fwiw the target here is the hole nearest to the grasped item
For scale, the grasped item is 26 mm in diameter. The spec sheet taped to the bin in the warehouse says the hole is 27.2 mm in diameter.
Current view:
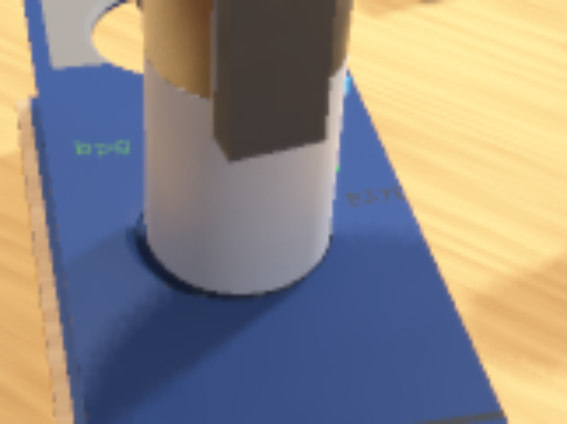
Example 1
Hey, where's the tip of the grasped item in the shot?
(238, 228)

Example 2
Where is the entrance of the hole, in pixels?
(229, 227)

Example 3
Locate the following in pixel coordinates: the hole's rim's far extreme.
(230, 169)

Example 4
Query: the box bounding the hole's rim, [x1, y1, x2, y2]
[134, 169, 322, 293]

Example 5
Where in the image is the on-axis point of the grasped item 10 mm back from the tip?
(240, 176)

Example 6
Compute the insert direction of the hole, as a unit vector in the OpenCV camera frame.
[-0.02, 0.79, 0.61]

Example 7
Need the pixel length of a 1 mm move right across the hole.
6.9

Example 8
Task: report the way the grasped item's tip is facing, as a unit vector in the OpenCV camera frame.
[-0.03, 0.75, 0.66]

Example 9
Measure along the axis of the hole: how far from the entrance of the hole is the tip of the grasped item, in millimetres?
2.3 mm

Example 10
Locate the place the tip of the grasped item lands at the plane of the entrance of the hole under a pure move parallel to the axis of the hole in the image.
(237, 240)

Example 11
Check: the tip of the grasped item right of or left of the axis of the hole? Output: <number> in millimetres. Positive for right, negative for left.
1.3

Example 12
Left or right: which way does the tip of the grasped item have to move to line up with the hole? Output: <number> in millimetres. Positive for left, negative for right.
1.3

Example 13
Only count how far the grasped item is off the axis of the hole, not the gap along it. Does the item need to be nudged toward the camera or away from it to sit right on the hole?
Away from it

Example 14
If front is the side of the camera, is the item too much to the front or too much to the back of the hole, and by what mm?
Too much to the front, 2.7 mm.

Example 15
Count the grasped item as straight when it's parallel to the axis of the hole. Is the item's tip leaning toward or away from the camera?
It's leaning away from the camera.

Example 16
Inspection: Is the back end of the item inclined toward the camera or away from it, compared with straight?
The back end is inclined 4° toward the camera.
